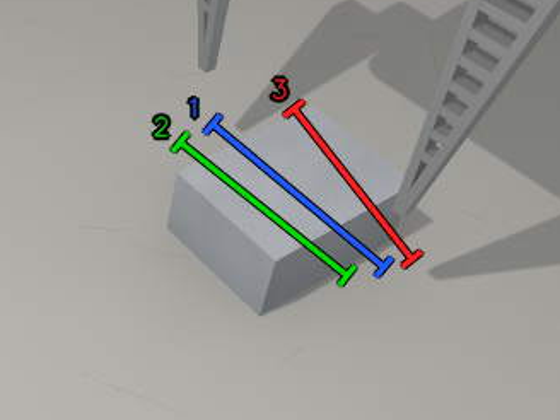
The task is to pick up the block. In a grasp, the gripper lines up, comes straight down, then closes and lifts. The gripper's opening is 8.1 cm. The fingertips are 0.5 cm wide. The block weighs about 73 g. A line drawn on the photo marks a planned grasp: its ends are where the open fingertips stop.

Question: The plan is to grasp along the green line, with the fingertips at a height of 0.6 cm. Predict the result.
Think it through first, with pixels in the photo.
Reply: Open fingertips: (180, 142) and (347, 275)
Way in: clear.
The fingers overlap it by 2.1 cm from their tips.
Width at the pads: 4.7 cm
Once gripped, the pads press on it head-on.
Weight: about 73 g
Center of mass: (287, 206), 0.1 cm horizontally from the middle of where it's gripped
The pads can hold that.
Answer: It's held firmly, and lifts cleanly.
